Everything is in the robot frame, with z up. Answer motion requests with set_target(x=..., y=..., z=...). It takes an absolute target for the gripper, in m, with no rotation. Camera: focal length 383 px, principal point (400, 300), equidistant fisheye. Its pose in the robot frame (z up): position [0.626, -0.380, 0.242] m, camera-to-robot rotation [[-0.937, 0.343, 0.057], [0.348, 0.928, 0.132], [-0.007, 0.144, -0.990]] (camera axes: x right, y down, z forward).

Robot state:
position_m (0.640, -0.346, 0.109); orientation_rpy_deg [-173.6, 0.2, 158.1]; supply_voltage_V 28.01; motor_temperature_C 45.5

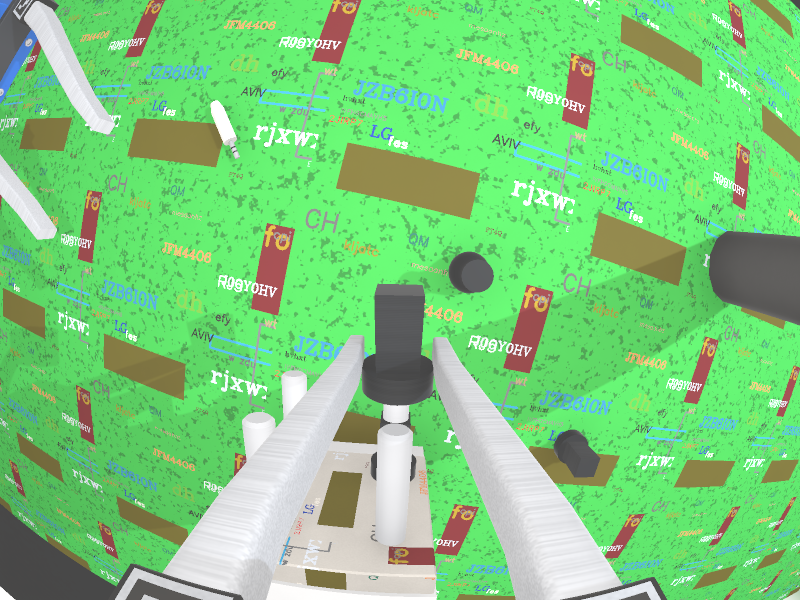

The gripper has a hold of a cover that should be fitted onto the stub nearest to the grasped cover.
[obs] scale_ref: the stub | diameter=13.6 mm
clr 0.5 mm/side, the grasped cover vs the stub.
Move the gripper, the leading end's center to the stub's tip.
set_target(x=0.647, y=-0.329, z=0.106)
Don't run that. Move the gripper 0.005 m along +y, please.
set_target(x=0.640, y=-0.341, z=0.109)
